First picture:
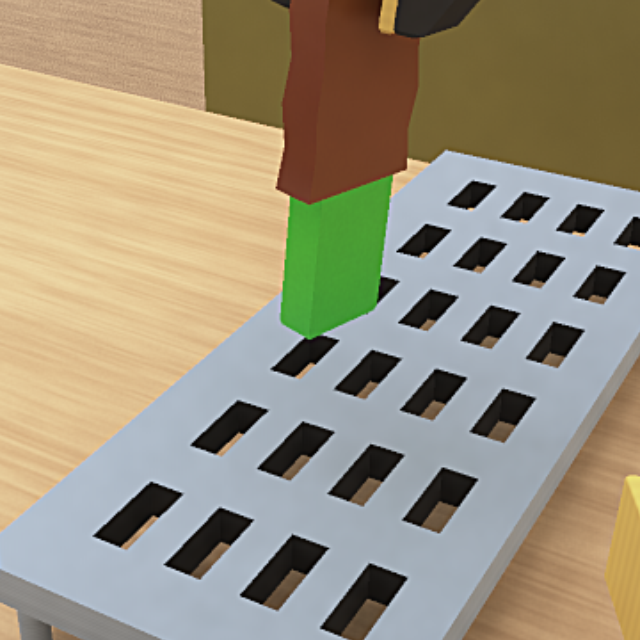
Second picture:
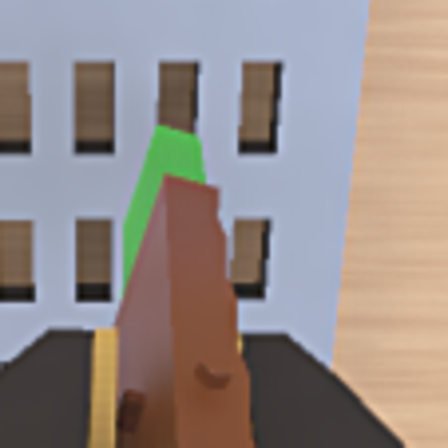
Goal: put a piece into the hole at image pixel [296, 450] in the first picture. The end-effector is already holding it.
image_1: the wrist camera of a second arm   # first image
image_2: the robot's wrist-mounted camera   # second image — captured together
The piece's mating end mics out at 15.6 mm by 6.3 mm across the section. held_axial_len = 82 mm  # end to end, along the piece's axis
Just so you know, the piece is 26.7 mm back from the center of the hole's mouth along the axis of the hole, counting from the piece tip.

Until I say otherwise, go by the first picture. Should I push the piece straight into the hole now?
No. Tilt the piece's tail end 4° left, pivoting on its tip. Turn it 15° counterclockwise, as seen from its tail end. Move the piece 4.8 mm left and 0.7 mm farther from the camera. Then push it straight in.

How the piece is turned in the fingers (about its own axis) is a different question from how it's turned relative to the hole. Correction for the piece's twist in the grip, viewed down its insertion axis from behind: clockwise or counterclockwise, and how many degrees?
Counterclockwise 15°

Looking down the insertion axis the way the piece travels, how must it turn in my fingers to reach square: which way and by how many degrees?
Counterclockwise, 15 degrees
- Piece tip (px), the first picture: (328, 317)
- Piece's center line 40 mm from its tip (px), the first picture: (354, 71)
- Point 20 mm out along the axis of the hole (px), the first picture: (297, 350)
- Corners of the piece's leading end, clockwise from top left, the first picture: (281, 324), (346, 295), (373, 310), (309, 339)
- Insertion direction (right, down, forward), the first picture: [0.00, 0.85, 0.53]
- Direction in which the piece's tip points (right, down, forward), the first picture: [-0.07, 0.85, 0.52]
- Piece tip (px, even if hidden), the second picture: (161, 178)
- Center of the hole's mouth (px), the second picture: (177, 108)
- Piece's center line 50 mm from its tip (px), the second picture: (170, 383)
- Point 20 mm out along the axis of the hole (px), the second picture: (189, 151)
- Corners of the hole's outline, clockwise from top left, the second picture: (158, 60), (199, 60), (195, 154), (156, 154)
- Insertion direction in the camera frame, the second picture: [-0.06, -0.41, 0.91]
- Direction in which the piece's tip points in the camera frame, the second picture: [-0.01, -0.45, 0.89]
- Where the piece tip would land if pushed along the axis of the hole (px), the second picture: (148, 118)
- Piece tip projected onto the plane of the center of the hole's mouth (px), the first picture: (325, 453)
